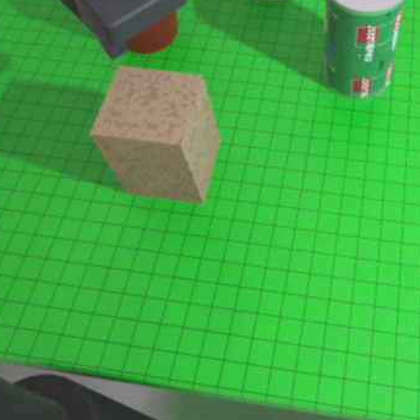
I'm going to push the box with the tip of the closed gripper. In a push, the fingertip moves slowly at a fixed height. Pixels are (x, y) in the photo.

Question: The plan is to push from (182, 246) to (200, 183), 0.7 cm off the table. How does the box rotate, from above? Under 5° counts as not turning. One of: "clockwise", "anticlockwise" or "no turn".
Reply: anticlockwise
